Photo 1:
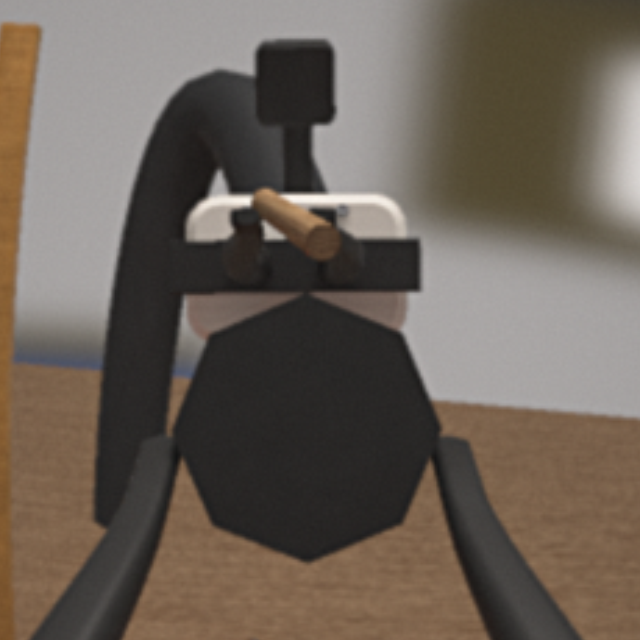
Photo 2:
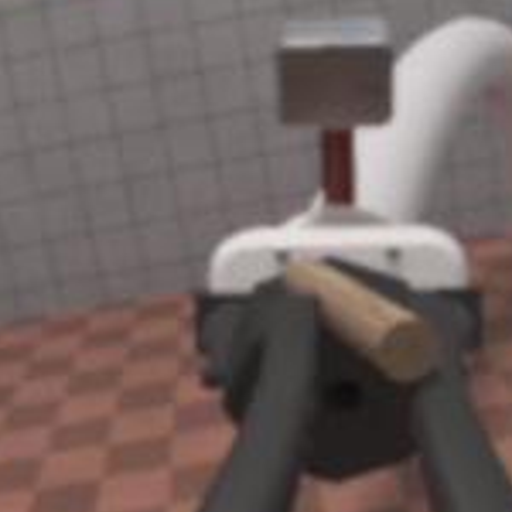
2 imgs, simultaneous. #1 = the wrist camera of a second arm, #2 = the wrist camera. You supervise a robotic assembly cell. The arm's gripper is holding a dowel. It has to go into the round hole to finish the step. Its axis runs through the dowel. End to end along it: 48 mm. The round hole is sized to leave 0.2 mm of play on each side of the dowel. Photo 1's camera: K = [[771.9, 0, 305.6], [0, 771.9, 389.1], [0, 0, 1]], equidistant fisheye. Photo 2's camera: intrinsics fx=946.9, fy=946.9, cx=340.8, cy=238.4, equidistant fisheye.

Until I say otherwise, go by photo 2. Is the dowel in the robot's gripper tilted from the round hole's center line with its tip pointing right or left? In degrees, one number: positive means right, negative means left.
-16
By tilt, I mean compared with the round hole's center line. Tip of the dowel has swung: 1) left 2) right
1
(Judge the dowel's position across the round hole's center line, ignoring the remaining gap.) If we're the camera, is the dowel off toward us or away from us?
toward us
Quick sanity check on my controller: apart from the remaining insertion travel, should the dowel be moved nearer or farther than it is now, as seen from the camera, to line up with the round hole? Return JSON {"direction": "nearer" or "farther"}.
{"direction": "farther"}
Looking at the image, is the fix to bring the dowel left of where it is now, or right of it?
The fix is to bring it right.
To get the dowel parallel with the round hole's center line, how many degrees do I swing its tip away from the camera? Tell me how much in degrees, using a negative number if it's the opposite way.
-22
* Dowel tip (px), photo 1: [323, 241]
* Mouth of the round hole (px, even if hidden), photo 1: [293, 405]
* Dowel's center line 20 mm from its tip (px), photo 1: [295, 223]
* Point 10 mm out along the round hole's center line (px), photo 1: [293, 402]
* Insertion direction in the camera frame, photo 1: [0.02, 0.03, -1.00]
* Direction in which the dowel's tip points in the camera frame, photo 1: [0.29, 0.38, -0.88]
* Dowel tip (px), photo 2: [305, 280]
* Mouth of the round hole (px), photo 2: [344, 395]
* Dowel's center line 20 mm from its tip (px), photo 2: [340, 303]
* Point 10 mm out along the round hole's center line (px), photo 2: [346, 430]
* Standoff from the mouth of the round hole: 9 mm
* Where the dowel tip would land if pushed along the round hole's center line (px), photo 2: [306, 251]
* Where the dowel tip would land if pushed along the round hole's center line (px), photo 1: [325, 234]
